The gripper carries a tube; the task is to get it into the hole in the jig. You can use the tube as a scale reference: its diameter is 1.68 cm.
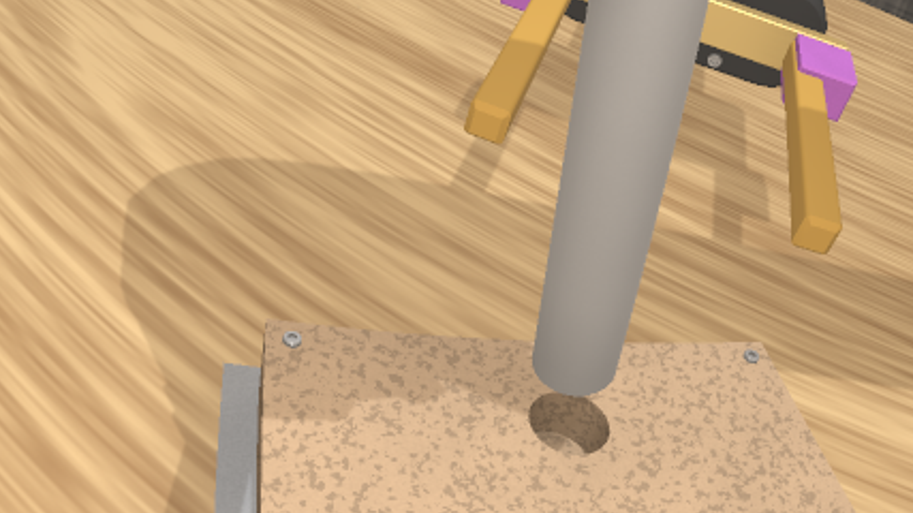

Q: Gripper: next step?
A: Tilt the tube's upper end 7° to the right and 9° further from the camera, pivoting on its bottom. Move the tube 4 mm to the right and 3 mm nearer to the camera. Then push it straight in.

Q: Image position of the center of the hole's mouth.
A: [569, 422]

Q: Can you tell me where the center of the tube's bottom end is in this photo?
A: [574, 362]

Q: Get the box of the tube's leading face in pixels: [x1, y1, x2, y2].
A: [532, 330, 616, 396]

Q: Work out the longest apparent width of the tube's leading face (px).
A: 85 px

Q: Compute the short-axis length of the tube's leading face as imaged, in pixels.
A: 64 px

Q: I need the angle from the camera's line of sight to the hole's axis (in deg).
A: 43°

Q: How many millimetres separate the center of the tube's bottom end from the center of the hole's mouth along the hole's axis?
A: 13 mm

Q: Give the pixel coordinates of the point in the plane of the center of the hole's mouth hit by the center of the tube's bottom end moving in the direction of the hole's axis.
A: [556, 404]

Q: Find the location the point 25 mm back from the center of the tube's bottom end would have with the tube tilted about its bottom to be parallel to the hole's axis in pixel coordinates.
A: [613, 271]
